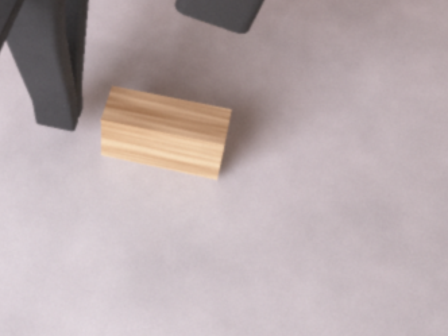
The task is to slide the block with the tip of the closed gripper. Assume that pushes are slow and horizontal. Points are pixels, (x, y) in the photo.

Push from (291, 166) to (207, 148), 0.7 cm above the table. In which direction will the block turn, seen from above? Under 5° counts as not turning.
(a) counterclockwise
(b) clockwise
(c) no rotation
c
